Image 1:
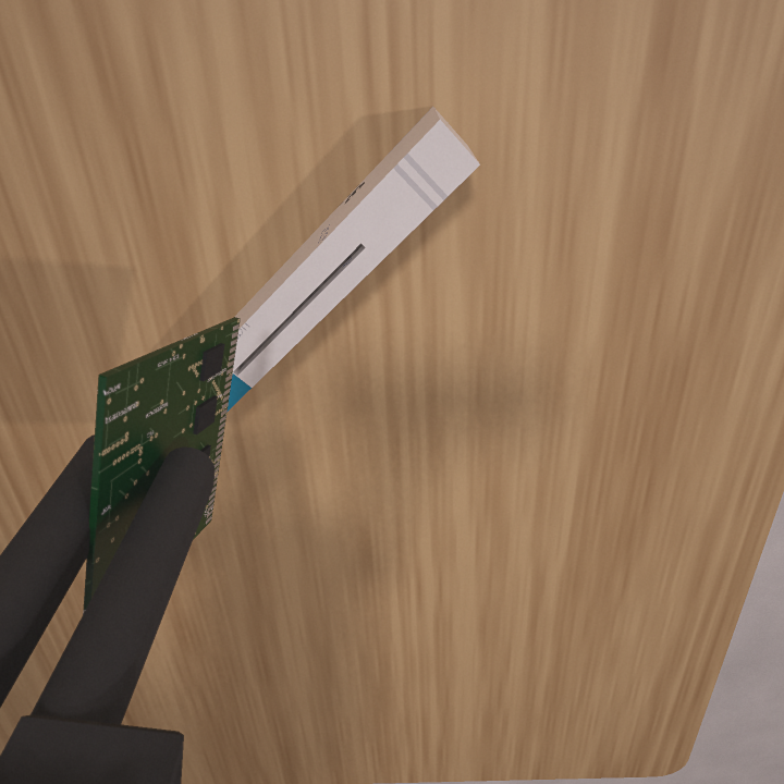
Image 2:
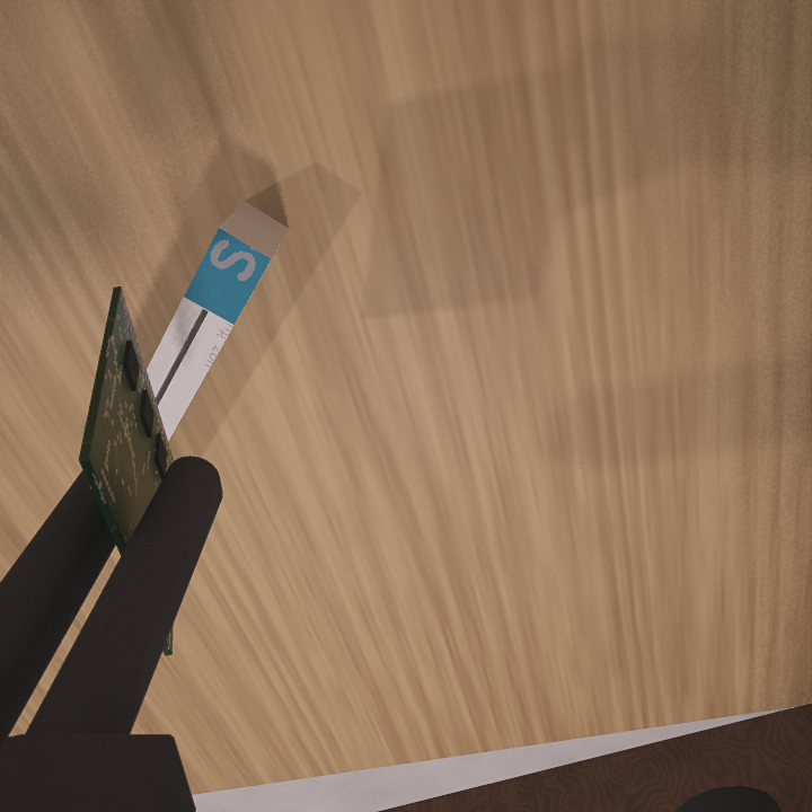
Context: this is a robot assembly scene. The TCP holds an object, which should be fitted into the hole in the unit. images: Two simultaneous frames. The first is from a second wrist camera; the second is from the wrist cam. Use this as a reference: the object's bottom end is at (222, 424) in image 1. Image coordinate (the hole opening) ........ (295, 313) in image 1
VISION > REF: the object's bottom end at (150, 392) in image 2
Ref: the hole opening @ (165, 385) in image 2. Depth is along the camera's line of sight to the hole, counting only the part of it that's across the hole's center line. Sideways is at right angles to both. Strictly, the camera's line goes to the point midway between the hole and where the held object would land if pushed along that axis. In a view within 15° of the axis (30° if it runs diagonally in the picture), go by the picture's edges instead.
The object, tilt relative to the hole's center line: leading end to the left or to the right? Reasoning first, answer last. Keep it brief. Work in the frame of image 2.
Leading end at (150, 392)
30 mm back along its center line: (142, 477)
If it were straight, that would be at (102, 461)
The difference has a component of 42.6 px to the right
At about 4.86 px/mm, that's 42.6 / 4.86 = 8.8 mm
Its tail end leans asin(8.8 / 30) = 17° that way, so its leading end points to the left
=> left
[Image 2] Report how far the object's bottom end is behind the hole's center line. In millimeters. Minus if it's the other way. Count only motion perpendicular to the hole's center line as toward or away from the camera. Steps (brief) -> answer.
Image 2: leading end at (150, 392), hole at (165, 385)
Image 1: leading end at (222, 424), hole at (295, 313)
Let g be the gap along the axis, d the offset away from image 2's camera, and s the offset to the right in image 2
s ≈ -2.2 mm
In image 2 it looks 3.6 mm out along the axis: 0.57 g + 0.82 d + 0.01 s = 3.6
In image 1 it looks 35.4 mm out along the axis: 0.42 g - 0.8 d - 0.44 s = 35.4
Solving: g = 38.9 mm, d = -22.6 mm
=> -22.6
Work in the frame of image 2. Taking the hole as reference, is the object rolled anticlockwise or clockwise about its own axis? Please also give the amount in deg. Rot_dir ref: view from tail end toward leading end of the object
33° anticlockwise
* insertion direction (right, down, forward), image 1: [0.00, -0.51, 0.86]
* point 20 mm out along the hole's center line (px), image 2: (143, 417)
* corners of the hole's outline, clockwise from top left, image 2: (201, 310), (207, 313), (133, 451), (128, 448)
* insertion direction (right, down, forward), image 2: [0.00, -0.51, 0.86]
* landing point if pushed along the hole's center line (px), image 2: (194, 330)
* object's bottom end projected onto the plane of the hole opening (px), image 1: (250, 359)
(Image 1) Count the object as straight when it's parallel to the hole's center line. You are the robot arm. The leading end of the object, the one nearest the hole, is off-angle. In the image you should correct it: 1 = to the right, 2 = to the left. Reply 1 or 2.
2
